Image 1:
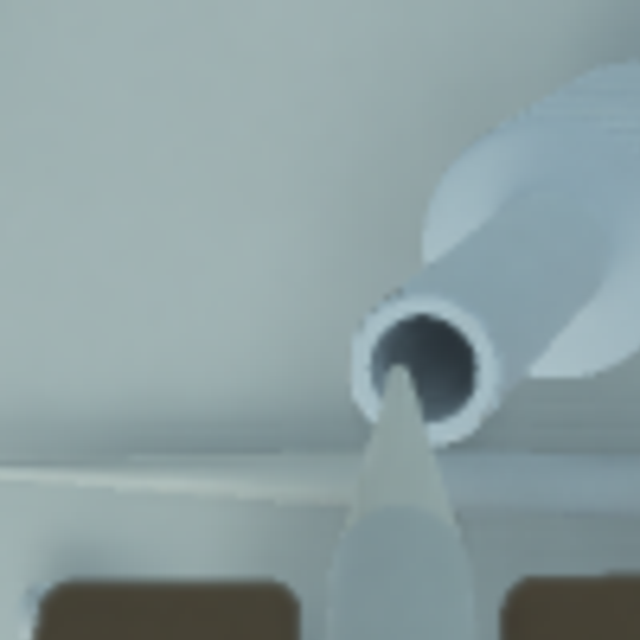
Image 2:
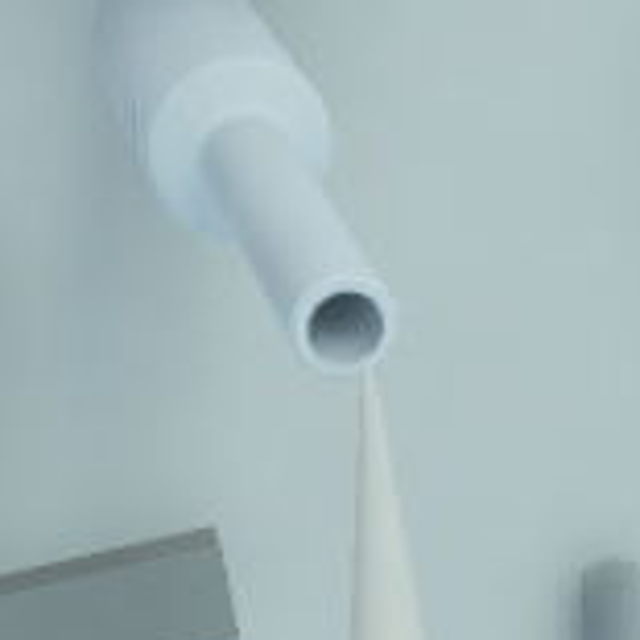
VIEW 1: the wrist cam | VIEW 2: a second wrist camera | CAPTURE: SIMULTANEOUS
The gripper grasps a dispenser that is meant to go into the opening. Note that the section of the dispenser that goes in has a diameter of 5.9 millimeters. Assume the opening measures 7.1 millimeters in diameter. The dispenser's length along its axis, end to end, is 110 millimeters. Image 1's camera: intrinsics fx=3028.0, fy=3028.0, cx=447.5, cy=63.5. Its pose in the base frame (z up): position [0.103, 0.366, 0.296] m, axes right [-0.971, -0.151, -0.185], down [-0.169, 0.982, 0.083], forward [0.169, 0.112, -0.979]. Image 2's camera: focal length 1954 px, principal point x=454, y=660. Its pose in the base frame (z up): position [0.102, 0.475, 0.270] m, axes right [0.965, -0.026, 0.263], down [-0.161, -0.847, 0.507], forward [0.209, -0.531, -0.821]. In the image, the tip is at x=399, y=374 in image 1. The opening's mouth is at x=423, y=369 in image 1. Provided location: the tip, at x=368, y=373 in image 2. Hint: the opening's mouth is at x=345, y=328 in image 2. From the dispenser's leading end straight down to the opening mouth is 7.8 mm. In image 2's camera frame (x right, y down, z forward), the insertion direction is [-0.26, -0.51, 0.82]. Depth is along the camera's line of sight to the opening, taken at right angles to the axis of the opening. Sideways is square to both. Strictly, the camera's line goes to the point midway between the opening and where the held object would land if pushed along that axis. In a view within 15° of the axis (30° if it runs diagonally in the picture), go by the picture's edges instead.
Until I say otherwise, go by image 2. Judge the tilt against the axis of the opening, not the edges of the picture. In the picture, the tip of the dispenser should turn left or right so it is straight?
left
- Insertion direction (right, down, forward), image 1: [0.19, -0.08, 0.98]
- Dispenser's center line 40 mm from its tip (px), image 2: x=385, y=625
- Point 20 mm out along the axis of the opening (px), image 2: x=399, y=418

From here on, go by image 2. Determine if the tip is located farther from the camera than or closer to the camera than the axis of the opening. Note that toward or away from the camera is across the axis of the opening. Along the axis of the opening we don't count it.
Farther

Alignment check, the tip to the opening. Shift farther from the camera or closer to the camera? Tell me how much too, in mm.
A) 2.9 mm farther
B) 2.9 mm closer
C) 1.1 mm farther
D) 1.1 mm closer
D
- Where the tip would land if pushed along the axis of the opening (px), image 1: x=423, y=351
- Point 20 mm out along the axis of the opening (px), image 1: x=356, y=432
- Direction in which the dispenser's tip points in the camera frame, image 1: [-0.02, -0.07, 1.00]
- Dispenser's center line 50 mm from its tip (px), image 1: x=400, y=569
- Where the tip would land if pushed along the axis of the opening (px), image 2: x=348, y=340
